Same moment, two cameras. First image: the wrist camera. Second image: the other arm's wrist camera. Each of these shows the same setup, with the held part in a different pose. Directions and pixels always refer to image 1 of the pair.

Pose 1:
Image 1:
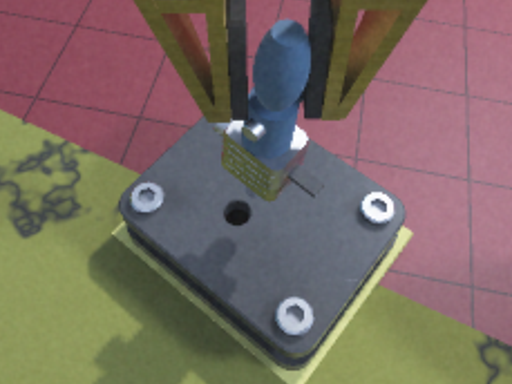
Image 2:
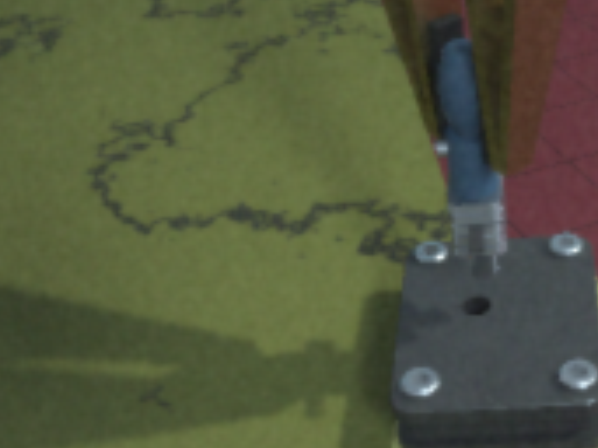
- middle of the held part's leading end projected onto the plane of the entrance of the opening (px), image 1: (256, 212)

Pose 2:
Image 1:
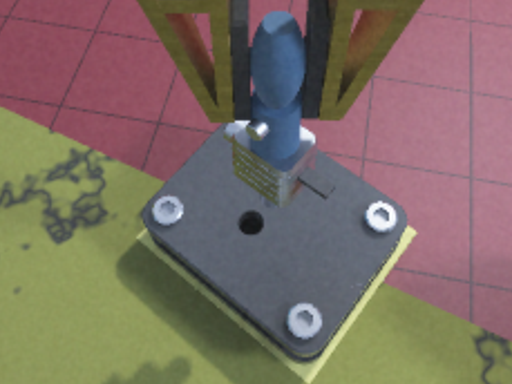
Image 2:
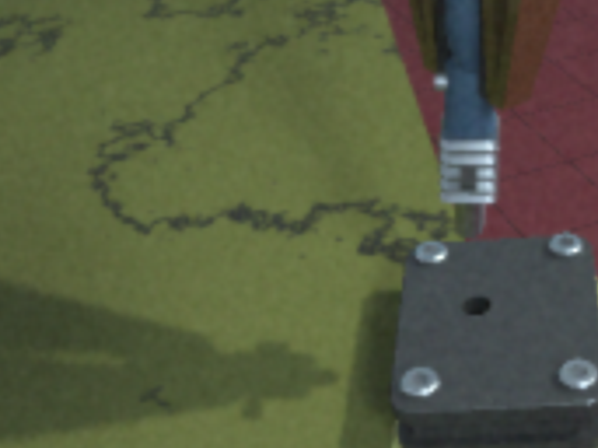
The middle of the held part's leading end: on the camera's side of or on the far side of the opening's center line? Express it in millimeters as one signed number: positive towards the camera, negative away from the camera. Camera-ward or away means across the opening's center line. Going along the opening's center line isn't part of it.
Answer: 3.6
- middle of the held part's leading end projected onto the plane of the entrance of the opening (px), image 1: (274, 236)
